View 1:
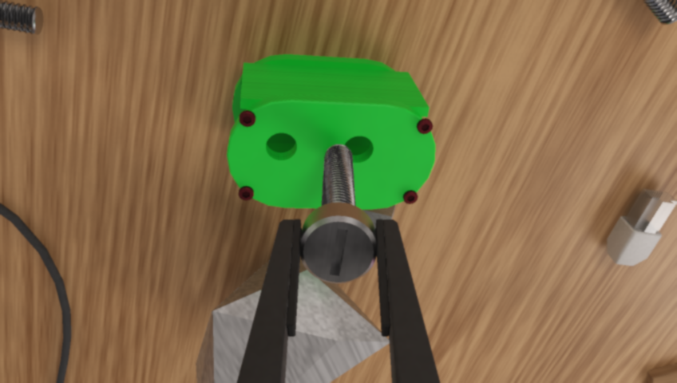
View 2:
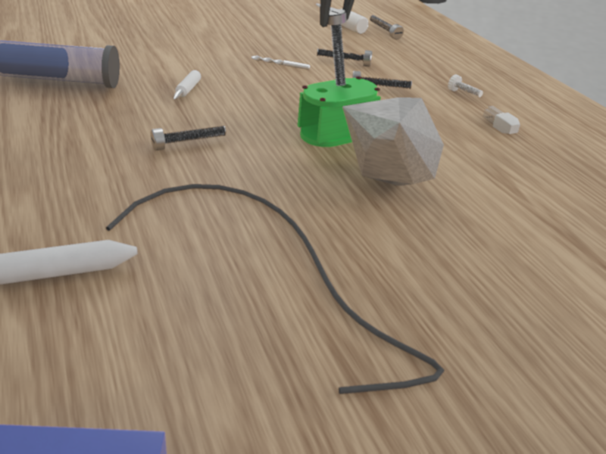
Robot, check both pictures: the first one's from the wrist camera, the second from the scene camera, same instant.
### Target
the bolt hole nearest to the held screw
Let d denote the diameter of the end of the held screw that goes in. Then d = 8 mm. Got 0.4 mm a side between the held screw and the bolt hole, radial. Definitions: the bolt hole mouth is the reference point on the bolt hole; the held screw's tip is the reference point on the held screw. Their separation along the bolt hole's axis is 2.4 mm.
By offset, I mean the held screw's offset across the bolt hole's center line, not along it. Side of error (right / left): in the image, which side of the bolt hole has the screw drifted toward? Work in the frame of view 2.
Left
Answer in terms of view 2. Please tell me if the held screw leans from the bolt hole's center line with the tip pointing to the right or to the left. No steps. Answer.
Right
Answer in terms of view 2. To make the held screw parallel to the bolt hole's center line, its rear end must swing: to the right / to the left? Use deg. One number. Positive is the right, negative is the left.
11
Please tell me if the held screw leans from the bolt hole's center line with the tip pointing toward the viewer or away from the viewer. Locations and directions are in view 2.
Toward
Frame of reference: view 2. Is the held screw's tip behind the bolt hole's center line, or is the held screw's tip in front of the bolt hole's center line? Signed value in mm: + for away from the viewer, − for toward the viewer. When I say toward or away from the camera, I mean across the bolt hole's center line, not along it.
-4.5
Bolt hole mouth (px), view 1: (358, 149)
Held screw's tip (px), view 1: (338, 156)
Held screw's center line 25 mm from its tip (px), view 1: (338, 193)
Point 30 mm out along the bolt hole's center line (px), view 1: (376, 209)
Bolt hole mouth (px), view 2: (345, 85)
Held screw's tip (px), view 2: (340, 84)
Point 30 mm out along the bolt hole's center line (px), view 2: (350, 46)
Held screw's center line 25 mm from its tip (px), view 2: (338, 51)
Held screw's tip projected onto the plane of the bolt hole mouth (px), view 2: (340, 87)
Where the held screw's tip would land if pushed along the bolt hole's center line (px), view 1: (337, 152)
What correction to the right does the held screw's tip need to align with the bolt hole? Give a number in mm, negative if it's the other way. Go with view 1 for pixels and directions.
5.9
